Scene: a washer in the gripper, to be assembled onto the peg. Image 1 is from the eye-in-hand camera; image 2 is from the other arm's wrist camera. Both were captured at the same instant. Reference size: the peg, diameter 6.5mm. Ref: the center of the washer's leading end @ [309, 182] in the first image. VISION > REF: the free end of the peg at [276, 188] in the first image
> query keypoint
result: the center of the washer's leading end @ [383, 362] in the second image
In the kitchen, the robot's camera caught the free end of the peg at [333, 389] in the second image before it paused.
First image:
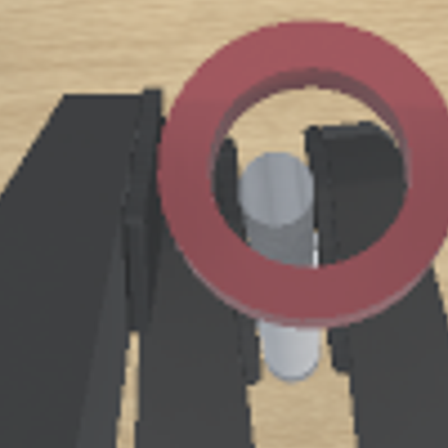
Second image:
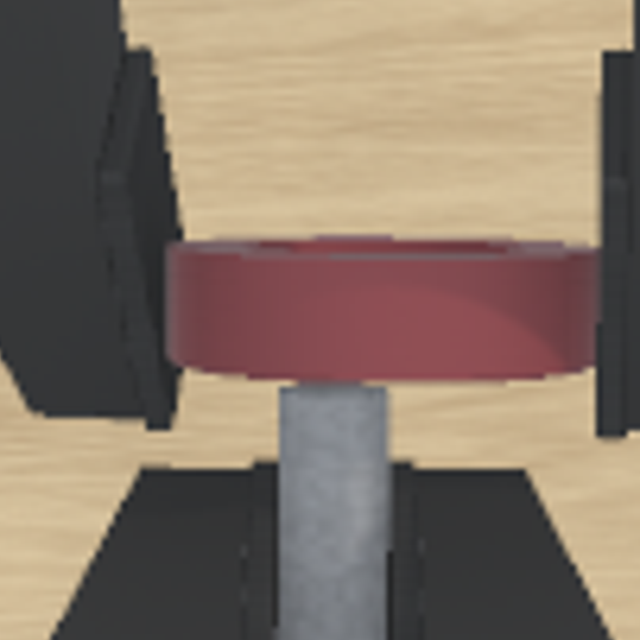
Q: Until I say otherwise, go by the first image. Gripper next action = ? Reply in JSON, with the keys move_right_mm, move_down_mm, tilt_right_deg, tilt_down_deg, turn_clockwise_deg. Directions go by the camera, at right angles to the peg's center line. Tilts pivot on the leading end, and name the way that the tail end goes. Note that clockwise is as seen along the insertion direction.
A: {"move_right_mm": -2.9, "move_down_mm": 0.2, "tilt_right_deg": 0, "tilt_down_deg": 0, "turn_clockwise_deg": 0}

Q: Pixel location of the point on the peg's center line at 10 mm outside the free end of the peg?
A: [274, 164]

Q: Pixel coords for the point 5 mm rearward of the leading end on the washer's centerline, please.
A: [309, 170]

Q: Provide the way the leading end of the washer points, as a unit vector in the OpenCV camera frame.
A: [0.01, 0.29, 0.96]

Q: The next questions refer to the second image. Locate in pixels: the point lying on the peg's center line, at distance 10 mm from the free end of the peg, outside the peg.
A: [335, 217]

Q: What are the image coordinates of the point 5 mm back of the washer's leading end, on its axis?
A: [384, 276]

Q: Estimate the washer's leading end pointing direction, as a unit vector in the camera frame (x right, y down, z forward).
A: [-0.01, 1.00, 0.10]

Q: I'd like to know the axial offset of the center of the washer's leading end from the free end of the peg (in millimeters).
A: 1.6 mm

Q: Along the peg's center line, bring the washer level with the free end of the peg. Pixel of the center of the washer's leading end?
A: [383, 390]

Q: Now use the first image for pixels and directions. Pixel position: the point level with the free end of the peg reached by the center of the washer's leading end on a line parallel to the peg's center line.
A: [309, 185]
